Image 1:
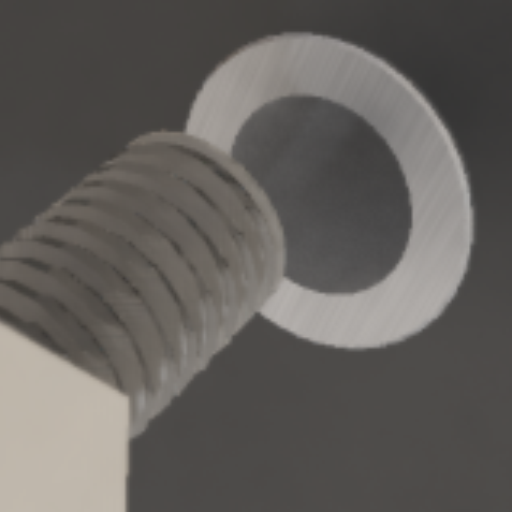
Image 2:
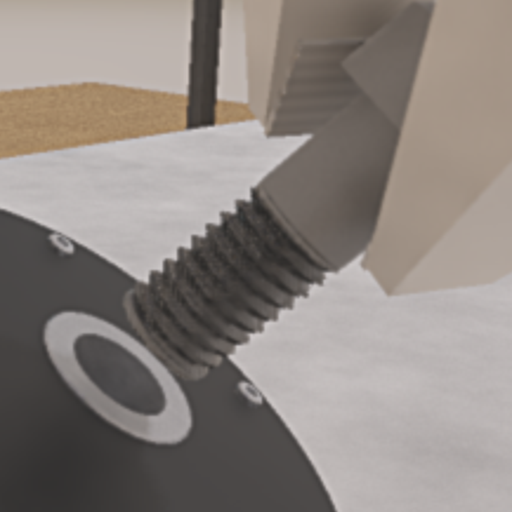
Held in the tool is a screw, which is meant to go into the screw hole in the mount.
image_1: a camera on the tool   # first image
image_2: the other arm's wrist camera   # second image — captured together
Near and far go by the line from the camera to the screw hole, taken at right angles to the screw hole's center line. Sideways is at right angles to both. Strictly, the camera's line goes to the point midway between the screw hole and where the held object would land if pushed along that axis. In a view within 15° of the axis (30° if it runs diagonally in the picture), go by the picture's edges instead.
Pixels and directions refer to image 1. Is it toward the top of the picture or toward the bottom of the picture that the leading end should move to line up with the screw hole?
down

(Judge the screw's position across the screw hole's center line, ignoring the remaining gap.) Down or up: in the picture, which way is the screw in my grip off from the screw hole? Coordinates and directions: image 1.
up

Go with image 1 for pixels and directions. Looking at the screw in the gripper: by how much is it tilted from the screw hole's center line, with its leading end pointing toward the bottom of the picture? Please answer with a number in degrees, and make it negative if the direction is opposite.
-8.4

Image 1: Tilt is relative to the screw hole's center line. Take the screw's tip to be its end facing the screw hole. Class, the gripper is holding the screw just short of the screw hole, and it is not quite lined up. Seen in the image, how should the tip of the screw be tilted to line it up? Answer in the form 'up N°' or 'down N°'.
down 8.4°

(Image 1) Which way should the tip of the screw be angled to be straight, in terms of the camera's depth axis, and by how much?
Away from the camera, 7.6°

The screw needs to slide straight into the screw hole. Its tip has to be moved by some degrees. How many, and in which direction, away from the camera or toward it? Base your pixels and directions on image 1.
7.6 degrees, away from the camera.

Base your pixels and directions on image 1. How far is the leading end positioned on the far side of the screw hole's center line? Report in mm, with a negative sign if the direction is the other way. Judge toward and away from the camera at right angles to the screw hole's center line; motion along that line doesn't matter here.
3.1

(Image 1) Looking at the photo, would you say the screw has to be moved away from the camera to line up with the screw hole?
No
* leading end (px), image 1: (200, 219)
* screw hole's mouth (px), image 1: (316, 196)
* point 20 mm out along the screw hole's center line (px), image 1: (200, 270)
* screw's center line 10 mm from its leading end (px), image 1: (138, 276)
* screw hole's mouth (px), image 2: (120, 373)
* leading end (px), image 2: (160, 337)
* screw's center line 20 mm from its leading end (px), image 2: (249, 265)
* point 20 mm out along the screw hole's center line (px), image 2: (186, 294)
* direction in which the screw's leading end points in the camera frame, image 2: [-0.69, 0.64, 0.35]
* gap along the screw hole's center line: 12.7 mm
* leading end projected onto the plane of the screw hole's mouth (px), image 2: (118, 387)
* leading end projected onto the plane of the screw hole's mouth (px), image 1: (273, 175)
